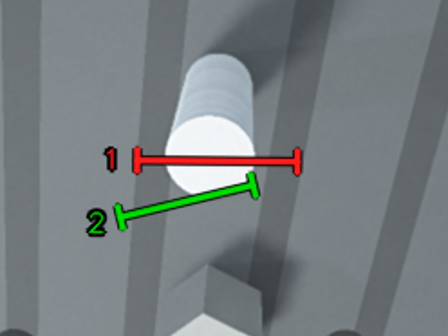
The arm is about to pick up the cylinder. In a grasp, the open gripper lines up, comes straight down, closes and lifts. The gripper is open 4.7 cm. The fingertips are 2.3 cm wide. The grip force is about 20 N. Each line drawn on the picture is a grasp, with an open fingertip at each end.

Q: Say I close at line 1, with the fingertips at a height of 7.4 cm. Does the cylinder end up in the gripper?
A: No
